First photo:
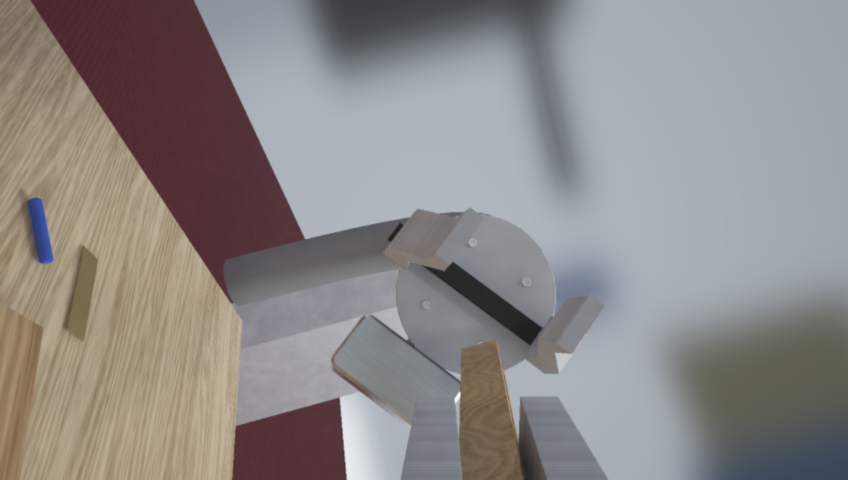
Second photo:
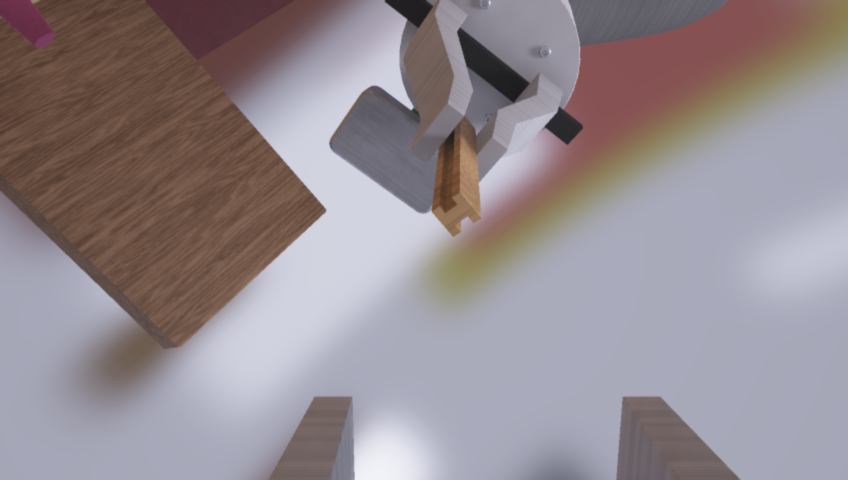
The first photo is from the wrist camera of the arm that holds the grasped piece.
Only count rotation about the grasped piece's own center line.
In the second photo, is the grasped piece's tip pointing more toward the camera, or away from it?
toward

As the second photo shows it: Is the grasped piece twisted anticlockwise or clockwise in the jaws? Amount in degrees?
clockwise, 15 degrees

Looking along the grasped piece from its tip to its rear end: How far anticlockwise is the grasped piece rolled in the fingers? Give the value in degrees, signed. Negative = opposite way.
-15

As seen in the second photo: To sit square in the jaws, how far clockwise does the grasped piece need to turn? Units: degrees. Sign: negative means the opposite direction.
-15

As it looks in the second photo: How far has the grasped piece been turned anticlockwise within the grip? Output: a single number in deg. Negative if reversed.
-15
